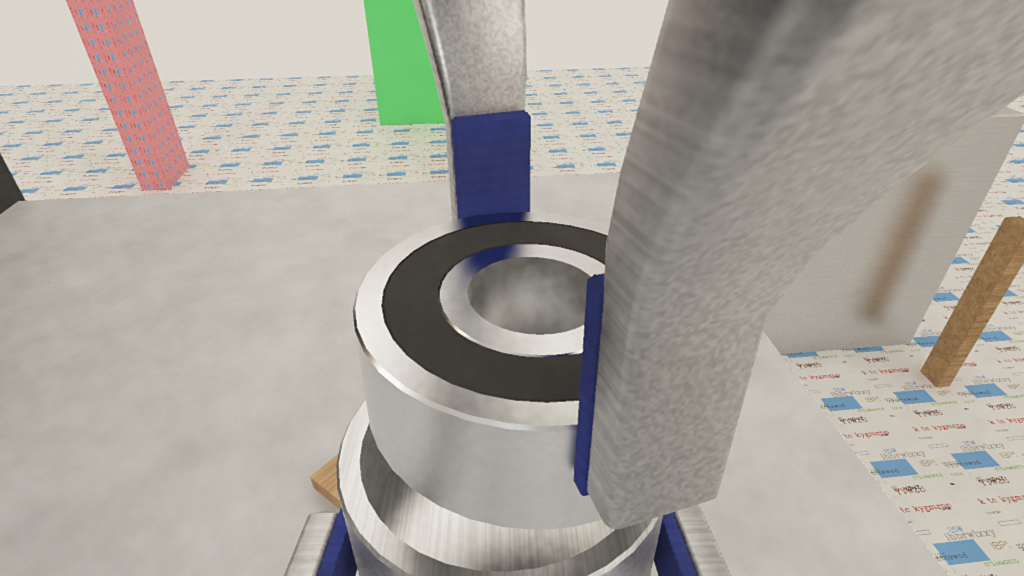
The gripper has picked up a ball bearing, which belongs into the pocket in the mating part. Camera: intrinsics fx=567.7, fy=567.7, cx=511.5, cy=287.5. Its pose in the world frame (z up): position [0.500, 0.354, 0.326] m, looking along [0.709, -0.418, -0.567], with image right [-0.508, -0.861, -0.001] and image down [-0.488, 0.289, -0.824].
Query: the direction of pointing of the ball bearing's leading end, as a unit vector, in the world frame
[0.02, 0.03, -1.00]
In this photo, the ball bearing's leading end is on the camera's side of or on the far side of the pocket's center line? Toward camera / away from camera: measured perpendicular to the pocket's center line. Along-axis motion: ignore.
camera's side
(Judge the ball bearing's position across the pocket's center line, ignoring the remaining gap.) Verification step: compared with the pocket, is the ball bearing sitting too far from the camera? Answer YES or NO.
NO
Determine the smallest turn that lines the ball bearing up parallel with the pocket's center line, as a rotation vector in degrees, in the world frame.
[-1, 3, 0]
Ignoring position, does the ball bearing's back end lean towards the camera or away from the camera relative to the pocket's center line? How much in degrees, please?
towards, 2.6°
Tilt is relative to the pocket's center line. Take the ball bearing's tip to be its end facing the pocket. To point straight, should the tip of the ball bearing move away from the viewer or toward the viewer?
toward
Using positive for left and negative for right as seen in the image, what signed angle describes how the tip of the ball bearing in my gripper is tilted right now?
2.3°
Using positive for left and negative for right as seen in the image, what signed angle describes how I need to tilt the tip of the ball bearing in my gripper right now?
-2.3°
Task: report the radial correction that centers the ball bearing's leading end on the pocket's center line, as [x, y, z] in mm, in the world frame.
[4.6, 0.8, -0.2]
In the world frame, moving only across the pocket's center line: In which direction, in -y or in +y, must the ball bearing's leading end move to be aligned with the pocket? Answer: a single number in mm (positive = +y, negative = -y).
1
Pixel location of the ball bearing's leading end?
(528, 385)
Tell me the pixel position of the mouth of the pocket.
(503, 437)
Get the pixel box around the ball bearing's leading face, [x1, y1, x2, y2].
[368, 295, 688, 528]
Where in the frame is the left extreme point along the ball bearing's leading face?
(371, 381)
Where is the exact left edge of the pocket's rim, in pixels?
(363, 437)
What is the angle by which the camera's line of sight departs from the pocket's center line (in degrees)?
43.3°
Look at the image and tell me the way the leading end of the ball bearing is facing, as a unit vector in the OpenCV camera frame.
[-0.03, 0.82, 0.57]
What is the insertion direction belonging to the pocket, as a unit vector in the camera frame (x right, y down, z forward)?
[0.01, 0.85, 0.53]
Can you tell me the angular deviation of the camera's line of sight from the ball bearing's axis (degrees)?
45.8°
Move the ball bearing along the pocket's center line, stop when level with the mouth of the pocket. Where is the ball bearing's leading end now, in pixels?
(527, 458)
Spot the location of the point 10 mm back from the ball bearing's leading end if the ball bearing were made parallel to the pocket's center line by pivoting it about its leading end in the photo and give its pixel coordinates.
(529, 312)
